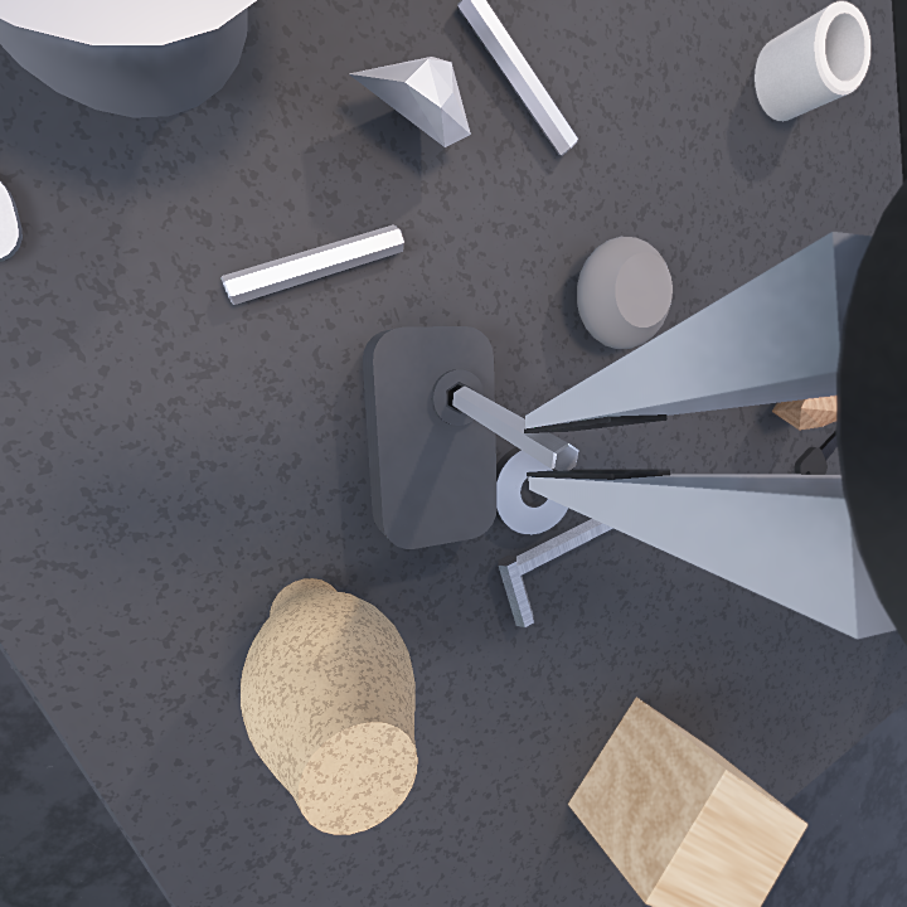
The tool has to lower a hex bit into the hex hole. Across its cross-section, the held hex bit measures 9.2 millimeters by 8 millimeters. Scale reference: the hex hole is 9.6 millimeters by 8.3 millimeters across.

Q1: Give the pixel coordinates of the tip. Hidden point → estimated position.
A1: [462, 398]

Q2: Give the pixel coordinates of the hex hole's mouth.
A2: [459, 397]

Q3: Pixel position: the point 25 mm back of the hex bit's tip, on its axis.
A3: [498, 419]

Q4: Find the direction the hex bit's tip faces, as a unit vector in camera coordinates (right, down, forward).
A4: [-0.43, -0.35, 0.83]

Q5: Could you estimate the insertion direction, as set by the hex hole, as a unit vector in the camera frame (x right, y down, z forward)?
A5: [-0.38, -0.15, 0.91]

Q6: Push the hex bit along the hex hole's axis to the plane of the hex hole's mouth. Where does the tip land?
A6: [461, 398]

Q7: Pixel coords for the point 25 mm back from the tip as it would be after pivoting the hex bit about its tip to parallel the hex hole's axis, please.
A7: [494, 402]

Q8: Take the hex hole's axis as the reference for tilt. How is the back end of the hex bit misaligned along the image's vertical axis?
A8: Tilted down

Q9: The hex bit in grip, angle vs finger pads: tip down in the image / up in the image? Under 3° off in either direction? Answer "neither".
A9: Up

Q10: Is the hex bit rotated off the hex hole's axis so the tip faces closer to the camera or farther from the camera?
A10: Closer
